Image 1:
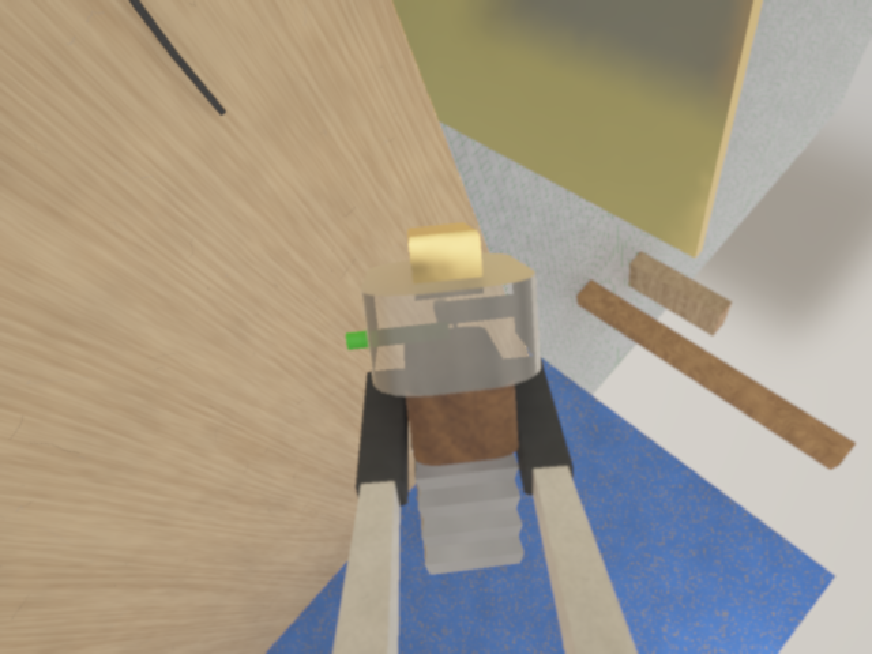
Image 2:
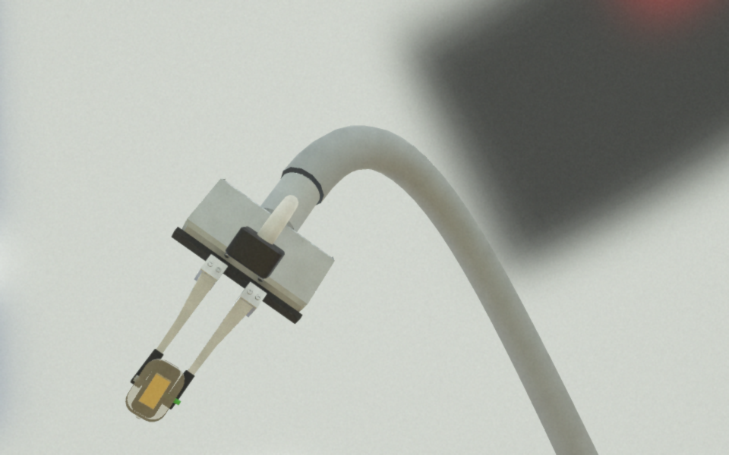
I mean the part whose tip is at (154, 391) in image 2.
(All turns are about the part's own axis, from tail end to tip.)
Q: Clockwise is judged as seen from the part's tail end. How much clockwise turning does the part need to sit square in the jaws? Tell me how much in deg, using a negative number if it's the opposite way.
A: -4
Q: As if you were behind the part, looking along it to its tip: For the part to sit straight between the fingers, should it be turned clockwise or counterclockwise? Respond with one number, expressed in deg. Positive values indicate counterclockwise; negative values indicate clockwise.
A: 4
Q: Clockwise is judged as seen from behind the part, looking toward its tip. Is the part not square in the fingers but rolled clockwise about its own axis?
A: yes
